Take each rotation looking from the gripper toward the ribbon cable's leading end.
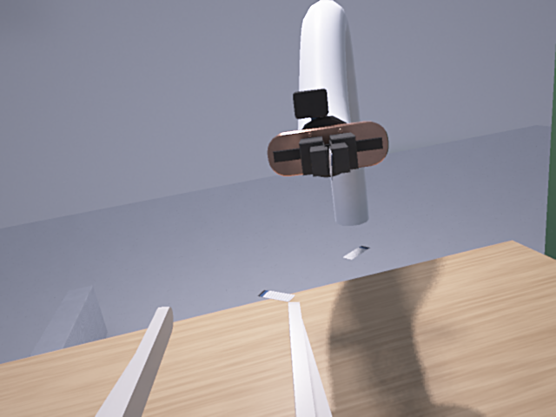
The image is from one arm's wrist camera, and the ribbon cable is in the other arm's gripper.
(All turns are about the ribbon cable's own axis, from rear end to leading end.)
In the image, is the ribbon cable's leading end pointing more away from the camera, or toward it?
Toward
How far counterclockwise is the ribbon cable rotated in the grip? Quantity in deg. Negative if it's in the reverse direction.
5.4
